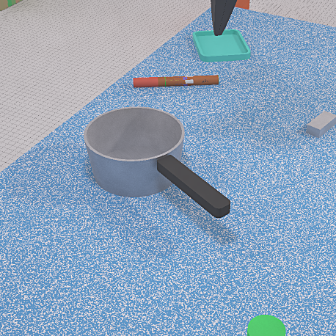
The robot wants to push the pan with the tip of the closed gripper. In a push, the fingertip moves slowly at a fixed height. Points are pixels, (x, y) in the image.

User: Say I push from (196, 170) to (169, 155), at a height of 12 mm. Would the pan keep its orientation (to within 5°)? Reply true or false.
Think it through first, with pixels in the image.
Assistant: In the image, it goes mostly left.
The center of mass is at (139, 158). Projected to the push's height, it's at (139, 166).
The push's line passes above the center of mass.
Pushing left, above the center of mass, turns it counterclockwise.
Answer: false
